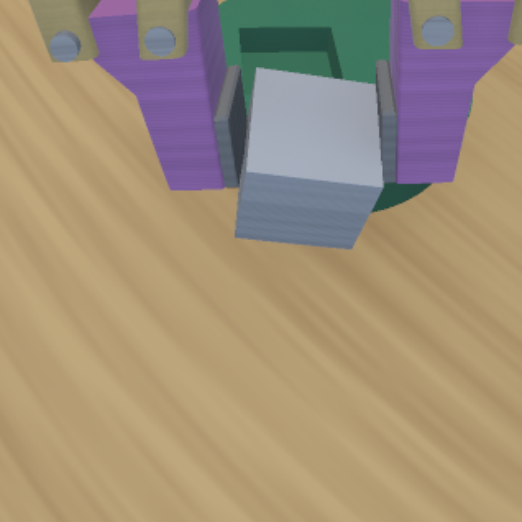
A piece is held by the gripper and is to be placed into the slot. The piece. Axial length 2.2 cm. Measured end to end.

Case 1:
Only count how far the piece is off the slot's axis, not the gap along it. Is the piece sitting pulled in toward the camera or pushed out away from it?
Pulled in toward the camera, 42.1 mm.
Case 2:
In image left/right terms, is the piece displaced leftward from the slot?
No
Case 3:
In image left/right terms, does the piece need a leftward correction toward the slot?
Yes
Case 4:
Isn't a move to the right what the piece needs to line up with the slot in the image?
No
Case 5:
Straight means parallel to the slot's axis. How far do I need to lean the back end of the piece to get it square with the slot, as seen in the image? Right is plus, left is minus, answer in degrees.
-5°
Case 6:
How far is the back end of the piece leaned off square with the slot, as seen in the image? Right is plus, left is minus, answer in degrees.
5°
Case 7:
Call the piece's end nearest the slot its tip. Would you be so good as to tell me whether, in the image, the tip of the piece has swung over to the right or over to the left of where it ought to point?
It has swung 5° over to the left.
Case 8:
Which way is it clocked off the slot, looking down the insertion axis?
Clockwise
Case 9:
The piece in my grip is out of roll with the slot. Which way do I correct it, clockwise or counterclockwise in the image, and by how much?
Counterclockwise, by 8°.
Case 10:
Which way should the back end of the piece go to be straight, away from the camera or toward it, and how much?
Away from the camera, 4 degrees.
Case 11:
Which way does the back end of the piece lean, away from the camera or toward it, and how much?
Toward the camera, 4 degrees.
